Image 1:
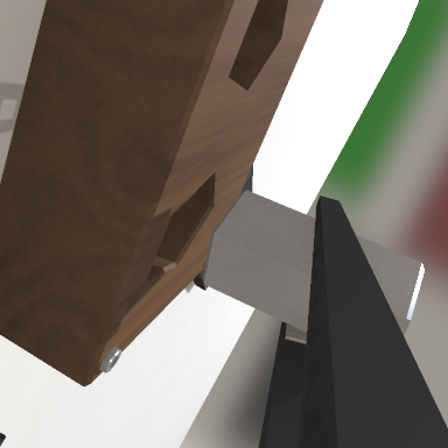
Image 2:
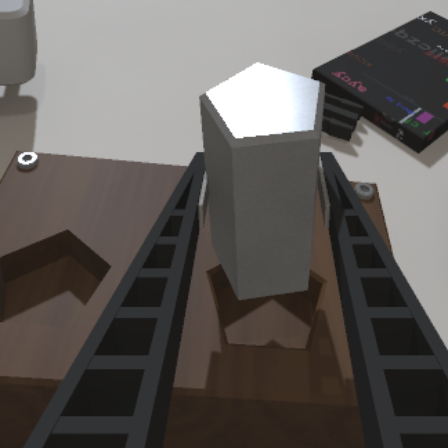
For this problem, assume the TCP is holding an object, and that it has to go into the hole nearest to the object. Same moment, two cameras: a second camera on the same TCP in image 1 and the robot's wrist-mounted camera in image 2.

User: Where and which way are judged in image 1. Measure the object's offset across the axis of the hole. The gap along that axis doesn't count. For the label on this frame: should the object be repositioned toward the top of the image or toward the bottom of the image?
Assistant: Bottom
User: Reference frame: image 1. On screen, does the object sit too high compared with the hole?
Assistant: Yes
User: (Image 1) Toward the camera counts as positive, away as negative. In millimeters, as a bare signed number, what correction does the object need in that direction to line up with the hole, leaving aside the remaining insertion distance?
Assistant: 2.2
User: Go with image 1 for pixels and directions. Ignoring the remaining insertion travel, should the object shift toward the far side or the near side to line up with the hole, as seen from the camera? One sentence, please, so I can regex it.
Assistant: It should shift toward the near side.
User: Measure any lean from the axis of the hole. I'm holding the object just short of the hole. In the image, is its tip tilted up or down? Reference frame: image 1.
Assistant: Down
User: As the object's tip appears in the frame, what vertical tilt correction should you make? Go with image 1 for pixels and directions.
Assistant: Tip tilted up
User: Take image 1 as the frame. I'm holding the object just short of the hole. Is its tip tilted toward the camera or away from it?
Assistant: Away from the camera.
